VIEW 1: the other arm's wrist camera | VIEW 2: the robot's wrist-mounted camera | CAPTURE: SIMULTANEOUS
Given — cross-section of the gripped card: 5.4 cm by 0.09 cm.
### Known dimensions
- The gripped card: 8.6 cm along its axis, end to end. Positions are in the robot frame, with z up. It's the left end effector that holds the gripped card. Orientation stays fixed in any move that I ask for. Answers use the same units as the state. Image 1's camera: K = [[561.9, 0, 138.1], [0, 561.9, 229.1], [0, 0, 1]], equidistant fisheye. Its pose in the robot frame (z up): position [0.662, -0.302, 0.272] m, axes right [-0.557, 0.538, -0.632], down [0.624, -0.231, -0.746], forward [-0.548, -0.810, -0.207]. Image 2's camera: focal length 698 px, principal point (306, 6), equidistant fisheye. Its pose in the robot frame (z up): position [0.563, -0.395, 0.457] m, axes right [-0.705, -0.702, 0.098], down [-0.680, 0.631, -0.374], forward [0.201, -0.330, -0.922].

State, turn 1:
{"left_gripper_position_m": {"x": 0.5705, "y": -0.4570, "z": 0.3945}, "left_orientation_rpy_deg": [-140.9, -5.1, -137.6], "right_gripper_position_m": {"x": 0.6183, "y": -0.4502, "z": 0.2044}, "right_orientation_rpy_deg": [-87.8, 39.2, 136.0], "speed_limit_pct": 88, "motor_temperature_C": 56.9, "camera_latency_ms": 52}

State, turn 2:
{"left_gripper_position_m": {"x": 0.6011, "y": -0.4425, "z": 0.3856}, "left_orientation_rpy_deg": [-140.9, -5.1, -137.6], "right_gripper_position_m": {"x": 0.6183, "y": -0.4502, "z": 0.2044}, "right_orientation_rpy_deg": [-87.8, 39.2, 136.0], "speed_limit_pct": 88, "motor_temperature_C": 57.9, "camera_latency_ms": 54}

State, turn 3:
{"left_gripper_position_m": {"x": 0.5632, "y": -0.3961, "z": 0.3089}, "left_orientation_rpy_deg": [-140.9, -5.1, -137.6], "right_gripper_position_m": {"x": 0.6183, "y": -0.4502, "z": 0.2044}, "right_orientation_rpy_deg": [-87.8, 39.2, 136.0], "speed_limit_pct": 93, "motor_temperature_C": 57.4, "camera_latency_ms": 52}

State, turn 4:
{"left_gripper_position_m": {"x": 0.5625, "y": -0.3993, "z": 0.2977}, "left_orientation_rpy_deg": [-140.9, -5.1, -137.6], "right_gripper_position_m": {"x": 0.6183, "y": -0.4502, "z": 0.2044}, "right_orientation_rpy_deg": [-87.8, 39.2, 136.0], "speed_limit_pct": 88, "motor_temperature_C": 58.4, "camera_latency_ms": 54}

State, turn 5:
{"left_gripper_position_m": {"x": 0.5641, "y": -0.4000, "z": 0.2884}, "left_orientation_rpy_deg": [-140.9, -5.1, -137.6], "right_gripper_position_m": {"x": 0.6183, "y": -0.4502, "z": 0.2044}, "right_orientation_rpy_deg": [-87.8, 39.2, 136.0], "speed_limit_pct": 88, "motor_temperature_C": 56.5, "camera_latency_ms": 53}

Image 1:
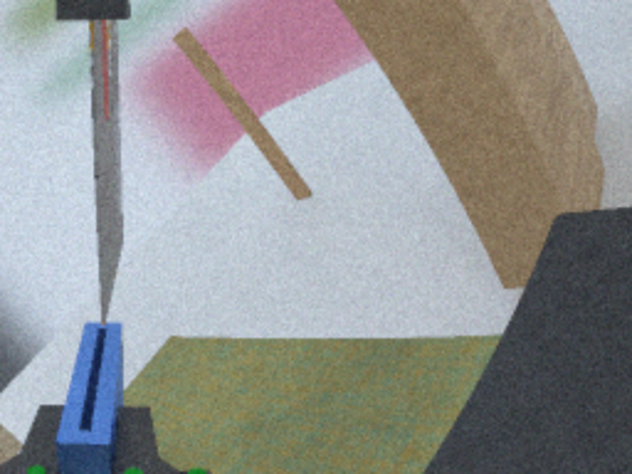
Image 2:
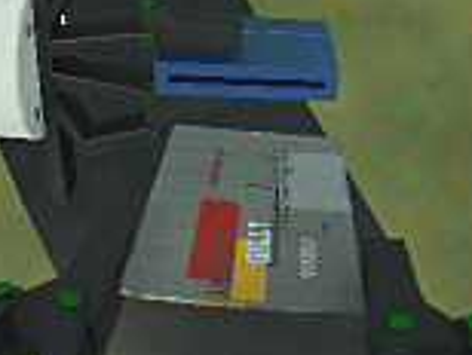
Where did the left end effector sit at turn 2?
{"x": 0.6011, "y": -0.4425, "z": 0.3856}
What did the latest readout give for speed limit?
88%
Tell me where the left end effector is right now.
{"x": 0.5641, "y": -0.4000, "z": 0.2884}
